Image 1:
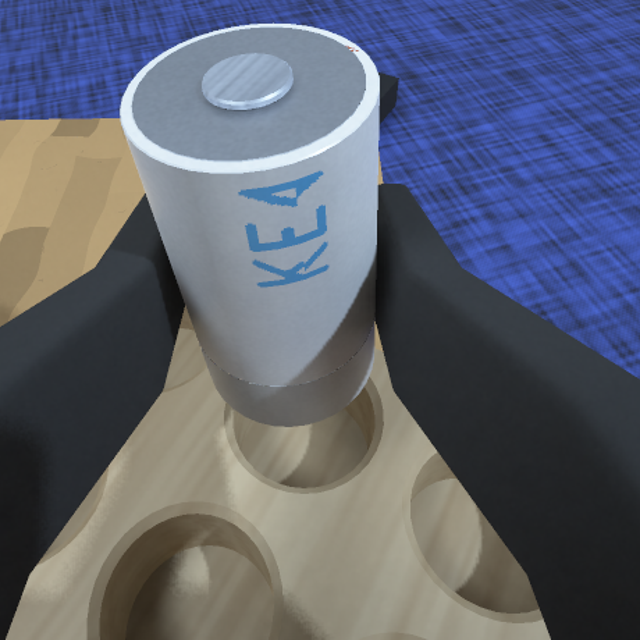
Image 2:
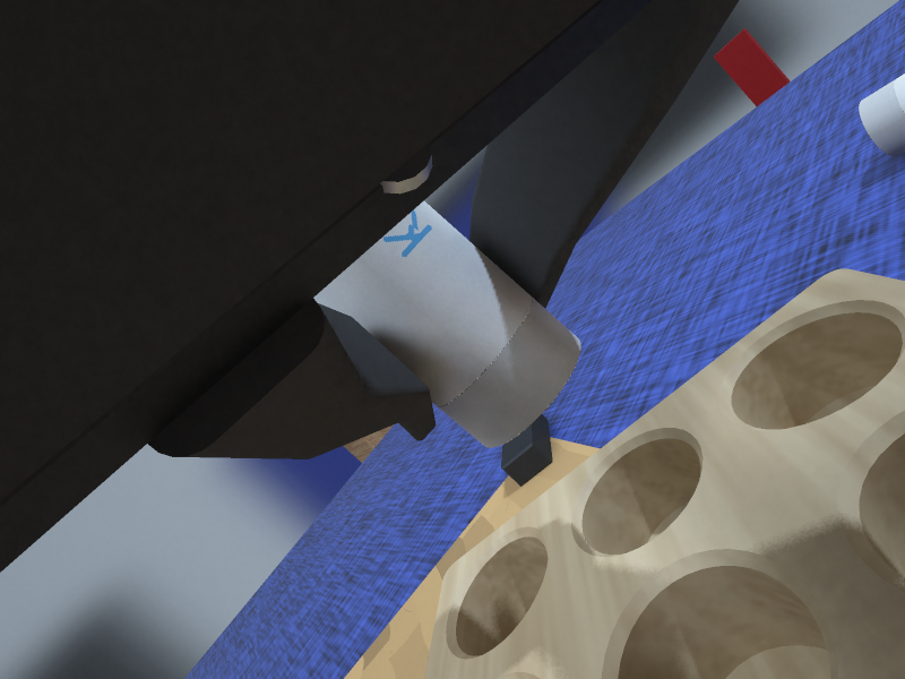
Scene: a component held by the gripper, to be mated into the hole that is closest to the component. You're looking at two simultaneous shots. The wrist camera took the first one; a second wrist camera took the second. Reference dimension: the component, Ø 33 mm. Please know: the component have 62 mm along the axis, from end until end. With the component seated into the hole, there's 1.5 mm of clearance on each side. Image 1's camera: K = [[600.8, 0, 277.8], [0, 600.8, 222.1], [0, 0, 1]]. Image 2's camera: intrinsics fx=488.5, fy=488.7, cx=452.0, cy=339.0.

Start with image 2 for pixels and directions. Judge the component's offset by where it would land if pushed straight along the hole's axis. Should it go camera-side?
No.

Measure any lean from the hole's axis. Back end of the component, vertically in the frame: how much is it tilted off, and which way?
4°, down

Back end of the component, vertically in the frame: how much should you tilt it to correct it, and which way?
4°, up
